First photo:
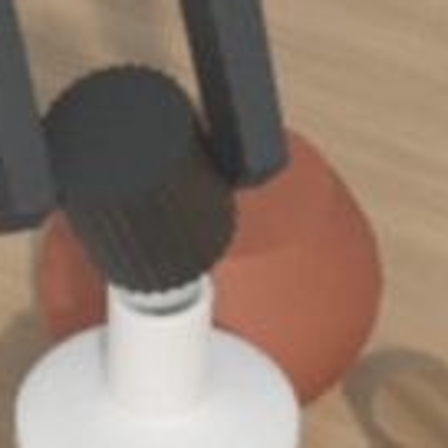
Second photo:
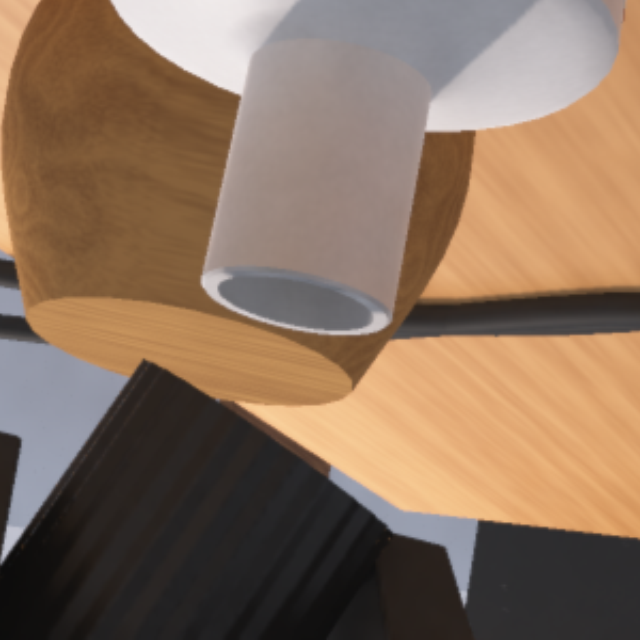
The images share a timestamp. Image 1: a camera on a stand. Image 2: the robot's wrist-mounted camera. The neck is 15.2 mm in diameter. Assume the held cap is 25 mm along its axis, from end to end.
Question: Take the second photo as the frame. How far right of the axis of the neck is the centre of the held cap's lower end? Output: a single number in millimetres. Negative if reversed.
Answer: 0
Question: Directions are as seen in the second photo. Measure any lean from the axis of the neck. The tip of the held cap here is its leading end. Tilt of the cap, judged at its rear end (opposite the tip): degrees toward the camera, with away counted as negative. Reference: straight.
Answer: -7.7°
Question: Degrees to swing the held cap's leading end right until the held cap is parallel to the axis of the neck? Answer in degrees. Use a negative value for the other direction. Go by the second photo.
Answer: -22.6
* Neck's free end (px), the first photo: (160, 287)
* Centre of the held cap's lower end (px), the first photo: (161, 226)
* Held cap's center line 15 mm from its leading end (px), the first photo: (133, 170)
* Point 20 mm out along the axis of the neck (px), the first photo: (163, 181)
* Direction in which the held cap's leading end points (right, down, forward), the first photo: [0.30, 0.46, 0.84]
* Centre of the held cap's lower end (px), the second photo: (265, 446)
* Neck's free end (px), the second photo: (295, 304)
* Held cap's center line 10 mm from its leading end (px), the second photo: (191, 556)
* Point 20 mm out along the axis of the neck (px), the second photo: (245, 556)
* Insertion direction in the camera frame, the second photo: [0.23, -0.91, 0.35]
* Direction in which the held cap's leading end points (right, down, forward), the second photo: [0.58, -0.80, 0.16]
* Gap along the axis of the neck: 12 mm
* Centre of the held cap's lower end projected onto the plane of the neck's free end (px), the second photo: (294, 303)
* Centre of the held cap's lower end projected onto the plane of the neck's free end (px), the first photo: (159, 287)
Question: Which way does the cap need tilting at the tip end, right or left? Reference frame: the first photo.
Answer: Left
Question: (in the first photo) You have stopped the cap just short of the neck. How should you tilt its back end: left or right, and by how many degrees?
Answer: Right, 16.0°
